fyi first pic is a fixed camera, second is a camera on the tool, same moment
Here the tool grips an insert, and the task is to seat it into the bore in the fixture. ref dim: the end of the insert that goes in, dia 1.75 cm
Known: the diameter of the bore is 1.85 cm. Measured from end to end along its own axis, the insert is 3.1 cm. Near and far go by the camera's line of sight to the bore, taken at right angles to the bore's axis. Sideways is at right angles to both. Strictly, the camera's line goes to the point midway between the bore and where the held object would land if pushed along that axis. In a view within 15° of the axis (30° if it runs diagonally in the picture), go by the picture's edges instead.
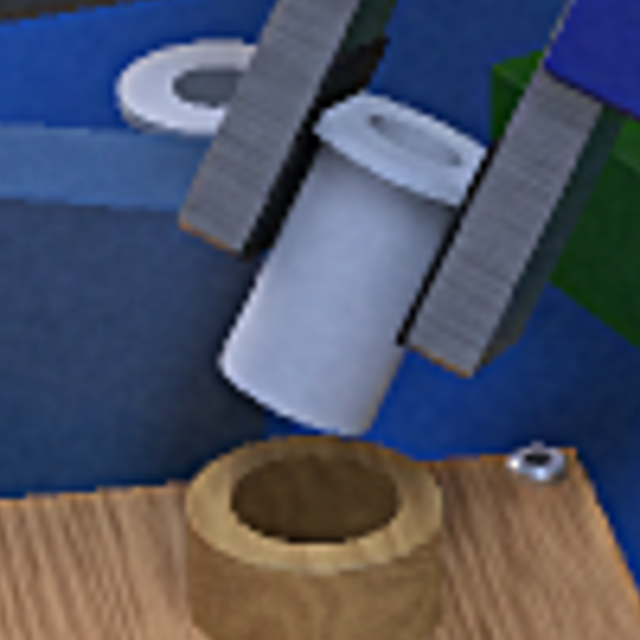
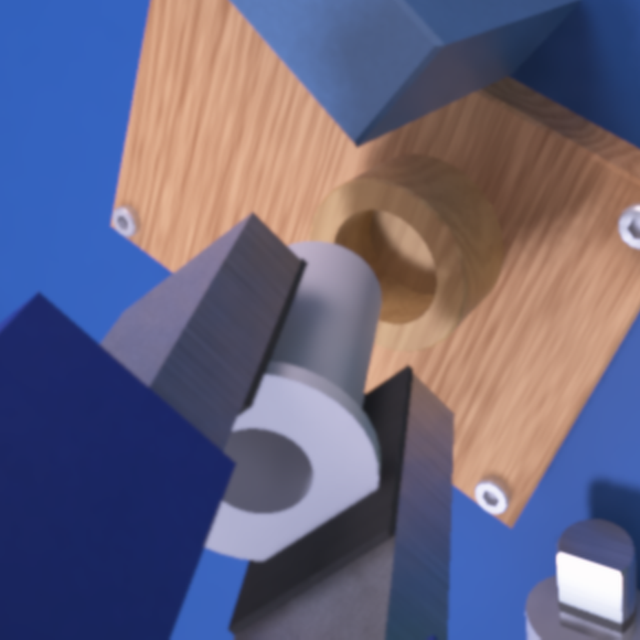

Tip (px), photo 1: [294, 393]
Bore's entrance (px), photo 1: [315, 499]
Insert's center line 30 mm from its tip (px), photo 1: [411, 147]
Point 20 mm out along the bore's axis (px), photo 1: [314, 339]
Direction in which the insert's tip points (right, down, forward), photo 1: [-0.38, 0.88, 0.29]
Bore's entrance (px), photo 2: [383, 267]
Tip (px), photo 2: [317, 297]
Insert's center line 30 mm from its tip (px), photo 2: [260, 465]
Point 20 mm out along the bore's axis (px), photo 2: [296, 331]
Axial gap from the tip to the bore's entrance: 13 mm
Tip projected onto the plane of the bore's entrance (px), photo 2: [372, 258]
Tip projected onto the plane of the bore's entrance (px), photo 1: [295, 500]
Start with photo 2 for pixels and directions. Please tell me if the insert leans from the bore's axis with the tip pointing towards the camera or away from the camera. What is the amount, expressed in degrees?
Away, 18°
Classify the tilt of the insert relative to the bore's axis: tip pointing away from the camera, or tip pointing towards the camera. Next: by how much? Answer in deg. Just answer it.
Away, 18°
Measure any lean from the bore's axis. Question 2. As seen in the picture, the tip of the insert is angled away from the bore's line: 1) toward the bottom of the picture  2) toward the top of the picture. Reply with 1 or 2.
2
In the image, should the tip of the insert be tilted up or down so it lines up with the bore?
down
